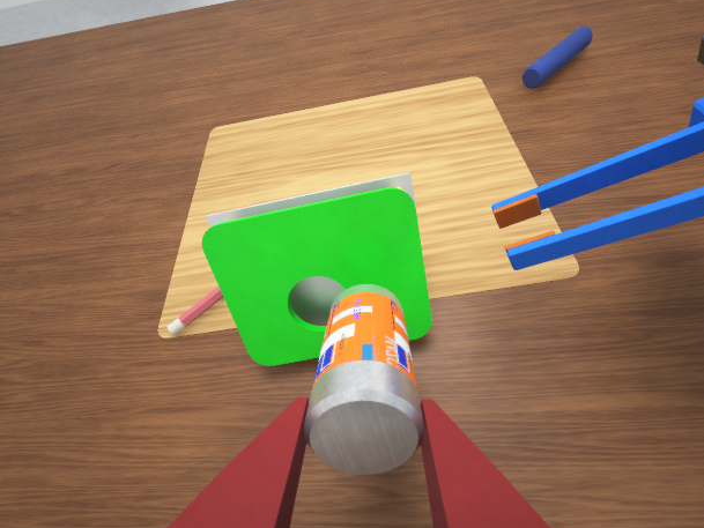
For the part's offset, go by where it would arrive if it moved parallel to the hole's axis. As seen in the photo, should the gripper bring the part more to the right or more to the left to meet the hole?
It should bring it more to the left.
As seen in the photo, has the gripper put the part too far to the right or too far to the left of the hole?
It has put it too far to the right.
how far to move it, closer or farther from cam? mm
farther, 15.7 mm
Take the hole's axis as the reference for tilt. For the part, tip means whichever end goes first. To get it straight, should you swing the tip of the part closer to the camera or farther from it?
farther
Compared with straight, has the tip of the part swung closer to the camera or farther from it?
closer
